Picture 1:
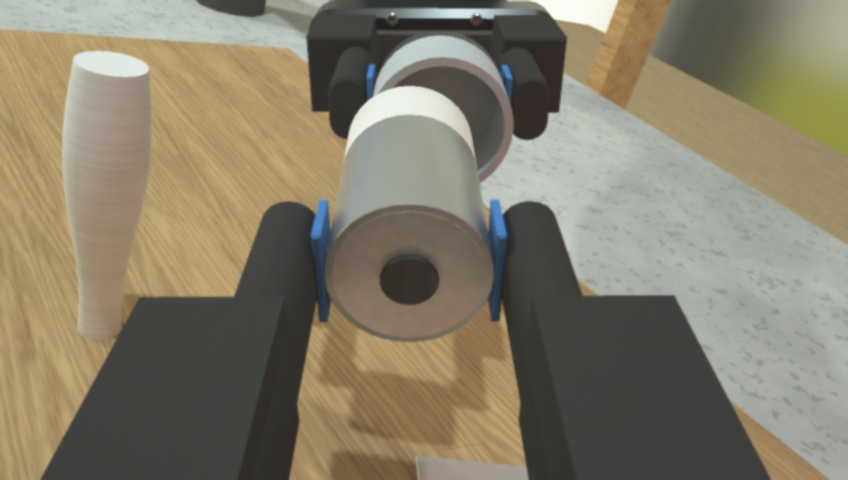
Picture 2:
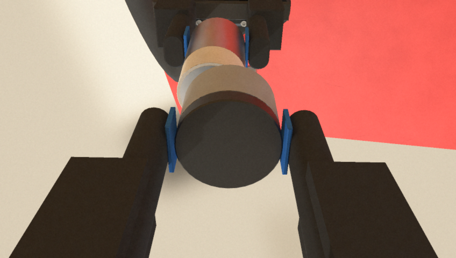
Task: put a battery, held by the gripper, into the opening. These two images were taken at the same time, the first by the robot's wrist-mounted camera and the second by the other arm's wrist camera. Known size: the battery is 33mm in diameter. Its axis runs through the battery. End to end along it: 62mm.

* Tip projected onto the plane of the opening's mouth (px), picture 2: (210, 107)
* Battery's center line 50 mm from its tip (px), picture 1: (409, 247)
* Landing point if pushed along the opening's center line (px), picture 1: (410, 129)
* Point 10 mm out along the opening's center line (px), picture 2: (229, 97)
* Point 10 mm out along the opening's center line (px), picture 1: (442, 142)
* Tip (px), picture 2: (211, 94)
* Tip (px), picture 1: (410, 145)
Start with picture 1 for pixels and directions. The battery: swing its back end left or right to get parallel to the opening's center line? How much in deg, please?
0°
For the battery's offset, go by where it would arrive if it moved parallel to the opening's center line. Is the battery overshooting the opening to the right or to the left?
left
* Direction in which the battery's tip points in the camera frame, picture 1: [-0.01, -0.54, 0.84]
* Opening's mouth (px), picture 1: (441, 129)
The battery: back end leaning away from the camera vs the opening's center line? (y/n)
Yes
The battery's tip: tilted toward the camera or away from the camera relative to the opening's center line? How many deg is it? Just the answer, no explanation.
Toward, 3°
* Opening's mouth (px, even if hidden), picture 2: (229, 107)
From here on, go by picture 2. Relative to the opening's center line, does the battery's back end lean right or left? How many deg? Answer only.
0°
